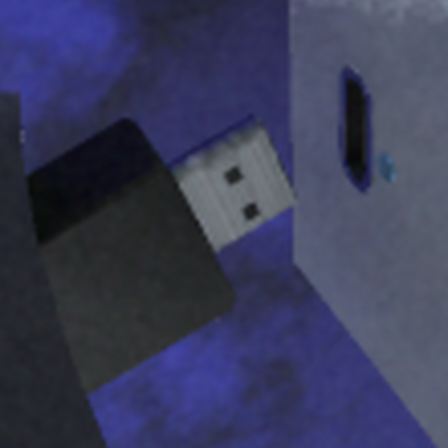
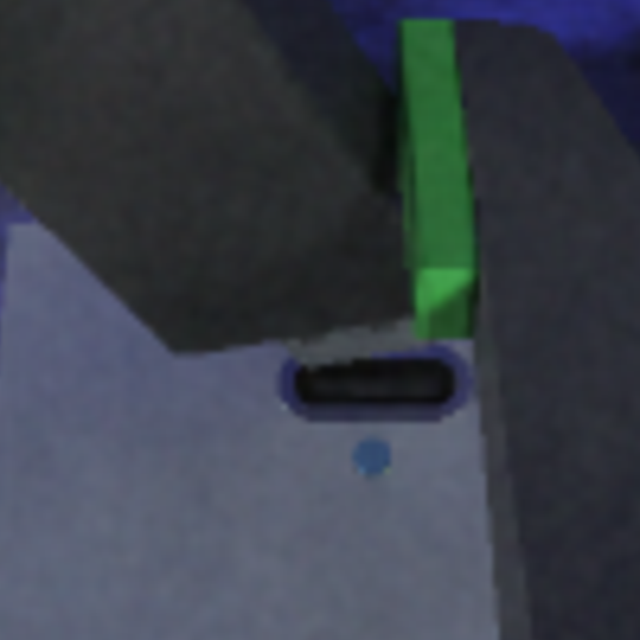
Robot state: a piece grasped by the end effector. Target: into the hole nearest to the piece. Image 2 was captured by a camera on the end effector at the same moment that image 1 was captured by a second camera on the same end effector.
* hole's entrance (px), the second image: (374, 383)
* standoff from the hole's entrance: 0.62 cm
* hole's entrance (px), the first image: (356, 130)
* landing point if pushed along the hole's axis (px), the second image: (377, 382)
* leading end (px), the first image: (277, 157)
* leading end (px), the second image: (370, 336)
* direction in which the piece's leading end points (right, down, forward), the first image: [0.85, -0.51, -0.10]
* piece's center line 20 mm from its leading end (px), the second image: (207, 144)
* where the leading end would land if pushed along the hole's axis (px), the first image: (356, 129)
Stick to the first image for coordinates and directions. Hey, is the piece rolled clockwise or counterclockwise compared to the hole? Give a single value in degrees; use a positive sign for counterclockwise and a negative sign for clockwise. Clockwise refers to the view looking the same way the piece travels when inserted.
+2.8
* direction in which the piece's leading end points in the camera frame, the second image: [0.40, 0.47, 0.78]
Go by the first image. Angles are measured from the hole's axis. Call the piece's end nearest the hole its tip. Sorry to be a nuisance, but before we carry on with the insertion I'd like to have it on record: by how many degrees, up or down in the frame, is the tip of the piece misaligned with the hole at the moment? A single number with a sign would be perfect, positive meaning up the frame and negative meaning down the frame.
+10.5°
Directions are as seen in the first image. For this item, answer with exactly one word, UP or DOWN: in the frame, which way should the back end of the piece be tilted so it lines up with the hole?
UP
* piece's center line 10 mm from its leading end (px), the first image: (149, 234)
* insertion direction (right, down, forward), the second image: [0.11, 0.45, 0.88]
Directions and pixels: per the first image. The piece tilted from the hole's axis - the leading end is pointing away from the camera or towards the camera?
towards
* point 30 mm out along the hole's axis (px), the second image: (333, 111)
